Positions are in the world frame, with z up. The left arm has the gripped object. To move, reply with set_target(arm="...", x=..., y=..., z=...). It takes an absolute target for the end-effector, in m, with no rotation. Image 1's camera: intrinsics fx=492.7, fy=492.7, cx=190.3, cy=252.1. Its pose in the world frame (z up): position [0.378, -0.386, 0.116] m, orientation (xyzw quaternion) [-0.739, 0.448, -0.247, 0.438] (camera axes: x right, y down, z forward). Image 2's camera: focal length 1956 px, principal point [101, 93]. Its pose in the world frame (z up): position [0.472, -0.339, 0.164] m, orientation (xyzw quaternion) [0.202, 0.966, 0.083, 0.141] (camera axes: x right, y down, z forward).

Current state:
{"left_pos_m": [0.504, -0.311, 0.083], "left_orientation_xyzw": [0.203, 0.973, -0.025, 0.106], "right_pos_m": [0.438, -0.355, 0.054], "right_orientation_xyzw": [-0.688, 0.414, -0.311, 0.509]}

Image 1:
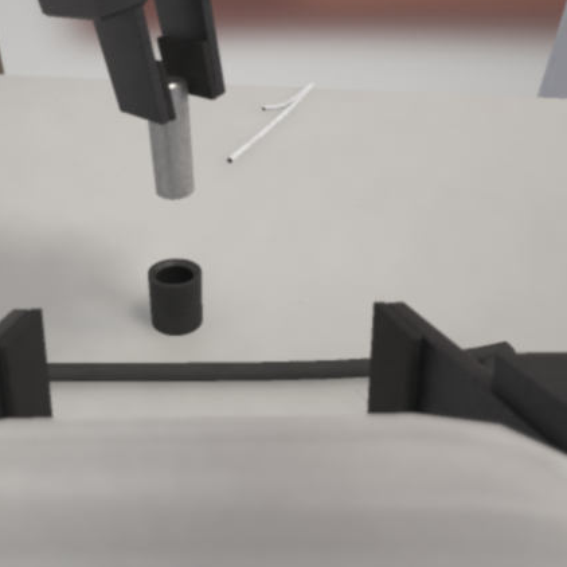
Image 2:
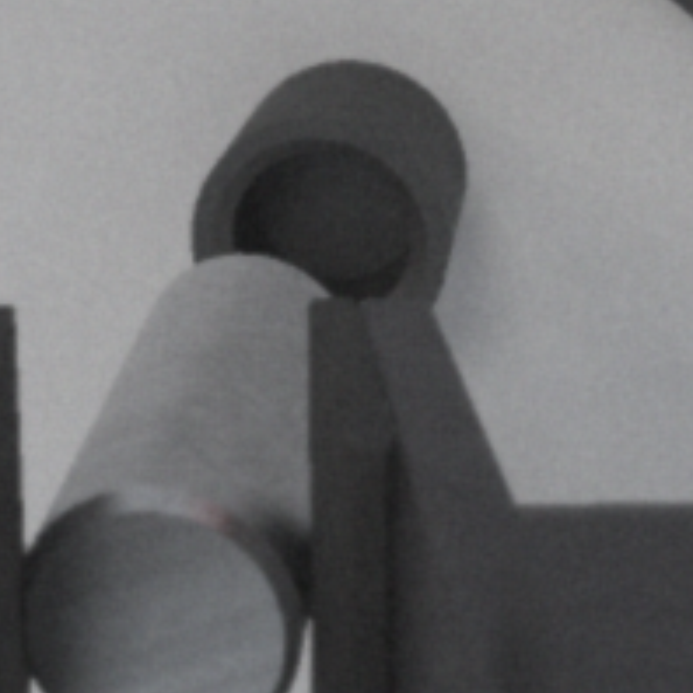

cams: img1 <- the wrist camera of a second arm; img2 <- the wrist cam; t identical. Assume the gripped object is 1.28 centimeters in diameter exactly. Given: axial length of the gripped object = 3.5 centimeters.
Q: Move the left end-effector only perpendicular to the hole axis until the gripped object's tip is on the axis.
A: set_target(arm="left", x=0.505, y=-0.308, z=0.083)
